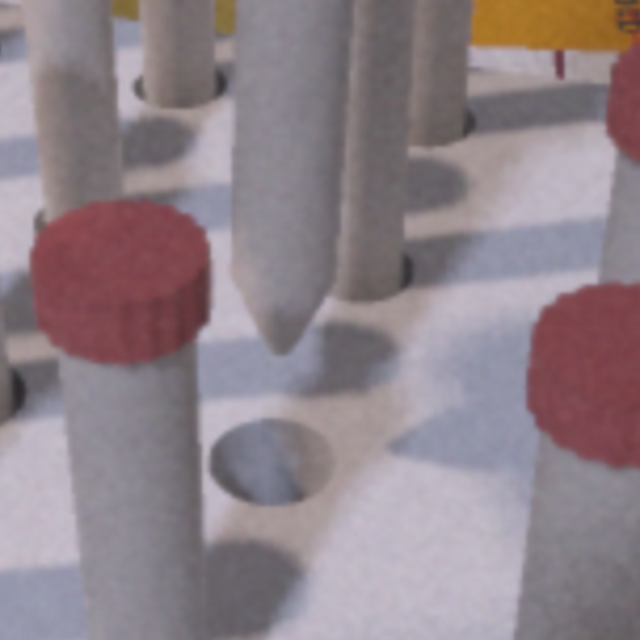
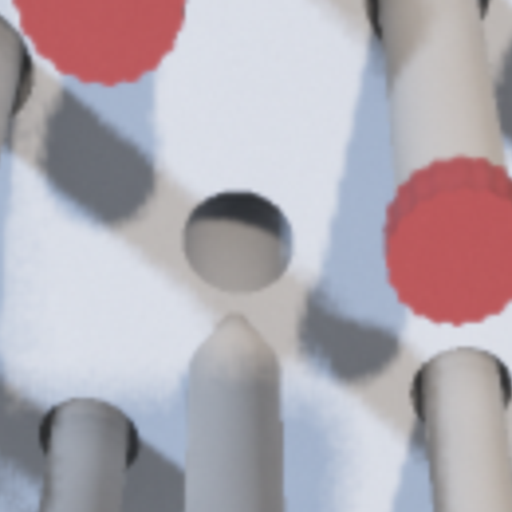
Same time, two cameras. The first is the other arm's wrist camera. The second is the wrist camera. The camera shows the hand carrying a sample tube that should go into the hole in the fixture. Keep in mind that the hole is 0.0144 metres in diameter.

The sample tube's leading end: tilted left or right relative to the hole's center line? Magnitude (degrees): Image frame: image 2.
left, 1°
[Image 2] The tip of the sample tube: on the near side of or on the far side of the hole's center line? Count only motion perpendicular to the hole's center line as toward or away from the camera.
far side
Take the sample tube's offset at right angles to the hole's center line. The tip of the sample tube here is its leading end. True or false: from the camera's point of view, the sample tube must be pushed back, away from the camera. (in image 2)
False
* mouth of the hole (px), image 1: (271, 461)
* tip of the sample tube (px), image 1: (280, 348)
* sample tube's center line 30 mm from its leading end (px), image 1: (290, 99)
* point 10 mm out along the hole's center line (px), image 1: (271, 393)
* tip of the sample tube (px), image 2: (235, 321)
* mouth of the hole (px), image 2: (238, 243)
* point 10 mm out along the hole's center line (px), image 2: (236, 286)
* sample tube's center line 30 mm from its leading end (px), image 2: (234, 485)
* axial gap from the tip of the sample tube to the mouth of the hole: 1.62 cm
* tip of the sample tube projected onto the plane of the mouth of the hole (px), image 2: (238, 250)
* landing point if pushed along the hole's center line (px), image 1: (280, 459)
